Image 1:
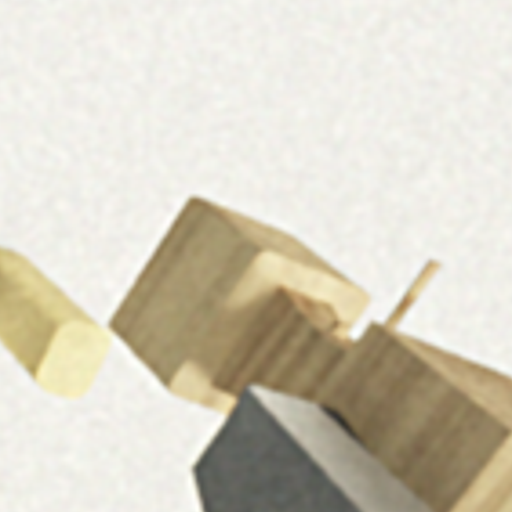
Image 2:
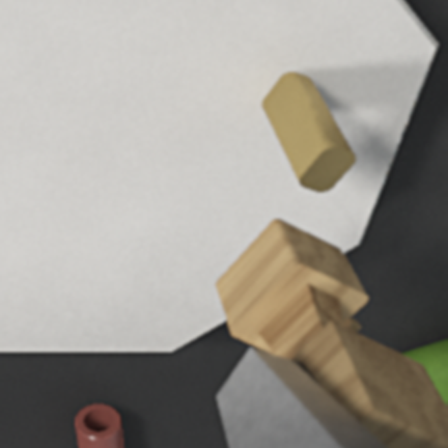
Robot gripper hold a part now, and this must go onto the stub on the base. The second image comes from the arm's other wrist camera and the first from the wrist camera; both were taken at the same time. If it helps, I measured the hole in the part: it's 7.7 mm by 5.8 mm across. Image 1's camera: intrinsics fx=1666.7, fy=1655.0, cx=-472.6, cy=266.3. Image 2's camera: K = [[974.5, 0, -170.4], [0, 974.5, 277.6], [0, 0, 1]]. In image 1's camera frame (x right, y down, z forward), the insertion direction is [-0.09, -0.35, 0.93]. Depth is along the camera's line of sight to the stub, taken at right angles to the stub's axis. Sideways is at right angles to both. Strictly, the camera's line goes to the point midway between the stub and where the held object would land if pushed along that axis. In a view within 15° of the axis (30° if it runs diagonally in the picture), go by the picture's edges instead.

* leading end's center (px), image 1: (198, 280)
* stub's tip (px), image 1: (74, 360)
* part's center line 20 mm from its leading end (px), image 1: (341, 409)
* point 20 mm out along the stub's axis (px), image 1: (179, 467)
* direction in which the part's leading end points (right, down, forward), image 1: [-0.14, -0.44, 0.89]
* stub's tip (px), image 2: (327, 170)
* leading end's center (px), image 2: (276, 266)
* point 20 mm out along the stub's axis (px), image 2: (380, 270)
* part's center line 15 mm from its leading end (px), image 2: (307, 337)
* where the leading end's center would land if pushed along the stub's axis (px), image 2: (260, 228)
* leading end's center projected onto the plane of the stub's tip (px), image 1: (154, 246)
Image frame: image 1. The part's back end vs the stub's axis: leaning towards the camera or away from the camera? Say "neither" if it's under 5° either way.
away
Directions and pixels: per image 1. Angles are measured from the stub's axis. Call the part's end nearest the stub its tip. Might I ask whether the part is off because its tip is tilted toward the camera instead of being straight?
Yes
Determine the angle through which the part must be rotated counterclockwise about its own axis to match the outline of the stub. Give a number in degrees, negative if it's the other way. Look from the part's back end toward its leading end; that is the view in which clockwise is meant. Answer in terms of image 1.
5
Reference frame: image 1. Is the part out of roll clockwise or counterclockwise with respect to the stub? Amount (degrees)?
5° clockwise
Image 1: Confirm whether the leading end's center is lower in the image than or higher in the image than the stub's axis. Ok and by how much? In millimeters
11.6 mm higher
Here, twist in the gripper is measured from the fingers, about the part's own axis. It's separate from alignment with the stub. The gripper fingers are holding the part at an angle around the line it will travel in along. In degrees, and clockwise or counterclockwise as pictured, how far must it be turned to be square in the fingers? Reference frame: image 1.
5 degrees, counterclockwise
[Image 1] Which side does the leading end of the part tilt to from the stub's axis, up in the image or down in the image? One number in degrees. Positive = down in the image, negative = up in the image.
-3
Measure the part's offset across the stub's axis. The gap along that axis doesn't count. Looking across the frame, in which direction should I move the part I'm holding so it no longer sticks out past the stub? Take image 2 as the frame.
To the right.
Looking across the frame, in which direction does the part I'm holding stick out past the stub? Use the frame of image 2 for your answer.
To the left.
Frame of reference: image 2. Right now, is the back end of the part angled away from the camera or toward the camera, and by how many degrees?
Toward the camera, 7 degrees
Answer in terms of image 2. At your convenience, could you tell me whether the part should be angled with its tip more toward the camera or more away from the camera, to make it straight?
Toward
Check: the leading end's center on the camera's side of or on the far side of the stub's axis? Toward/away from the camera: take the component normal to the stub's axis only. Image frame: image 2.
far side
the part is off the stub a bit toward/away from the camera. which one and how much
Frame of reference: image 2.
away, 5.3 mm
